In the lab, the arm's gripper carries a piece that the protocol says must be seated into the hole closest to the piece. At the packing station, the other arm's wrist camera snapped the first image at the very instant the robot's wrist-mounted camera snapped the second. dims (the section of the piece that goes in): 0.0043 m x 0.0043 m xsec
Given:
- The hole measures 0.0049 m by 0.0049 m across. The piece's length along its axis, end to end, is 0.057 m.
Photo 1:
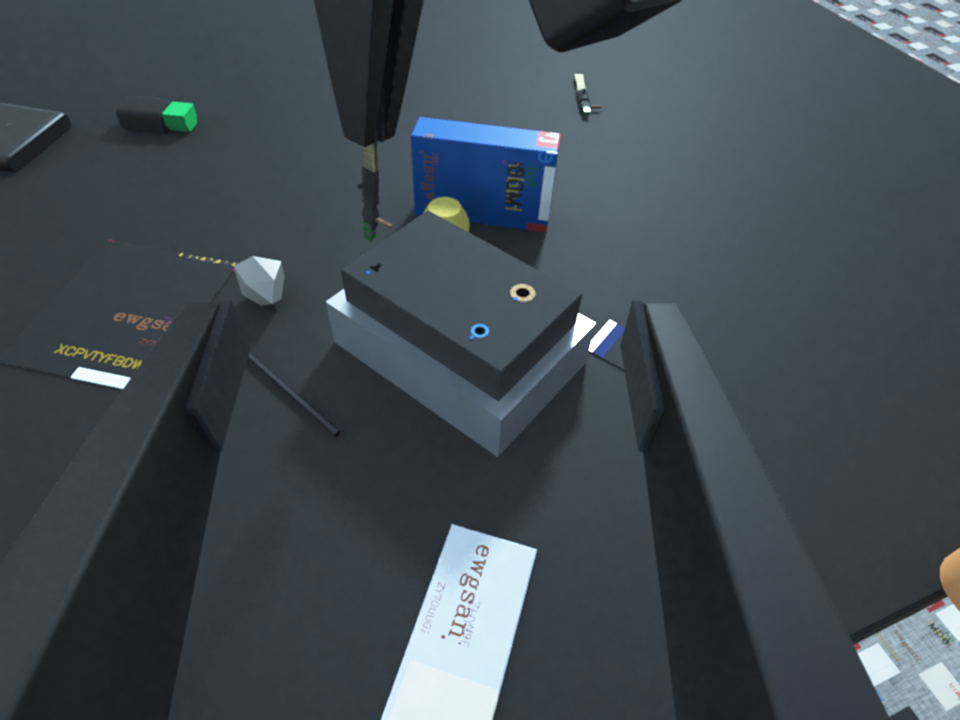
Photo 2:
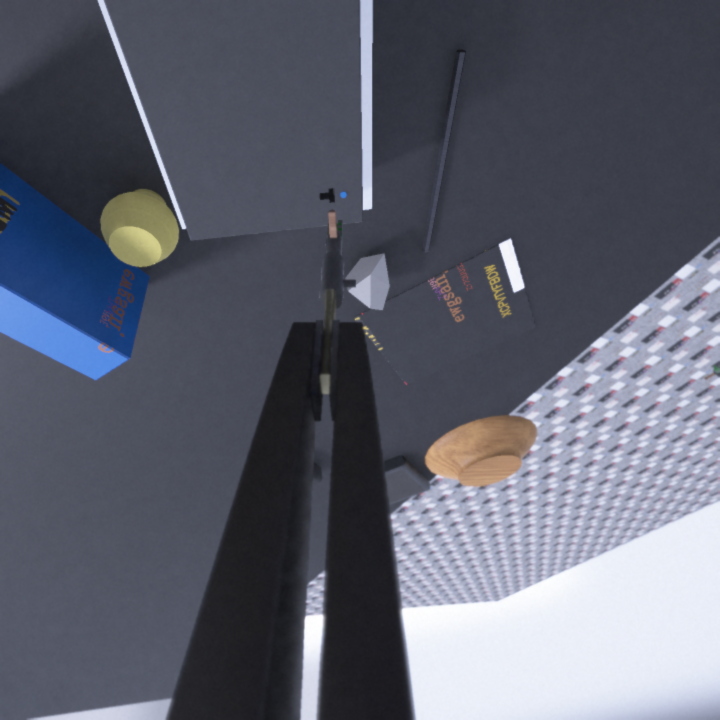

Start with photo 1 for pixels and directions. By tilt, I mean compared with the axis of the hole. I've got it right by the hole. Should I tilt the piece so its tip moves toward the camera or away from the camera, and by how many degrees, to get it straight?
Tip away from the camera, 8°
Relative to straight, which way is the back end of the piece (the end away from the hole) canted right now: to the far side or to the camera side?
Far side
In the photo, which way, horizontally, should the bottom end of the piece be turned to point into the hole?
Right
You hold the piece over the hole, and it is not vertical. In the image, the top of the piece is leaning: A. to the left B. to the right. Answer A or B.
B
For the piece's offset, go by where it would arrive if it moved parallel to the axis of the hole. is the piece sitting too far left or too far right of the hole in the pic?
too far left
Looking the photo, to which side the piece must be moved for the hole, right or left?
Right
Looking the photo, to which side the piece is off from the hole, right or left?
Left
